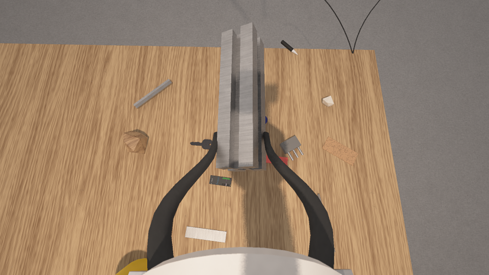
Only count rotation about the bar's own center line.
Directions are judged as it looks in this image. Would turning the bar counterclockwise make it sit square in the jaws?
no
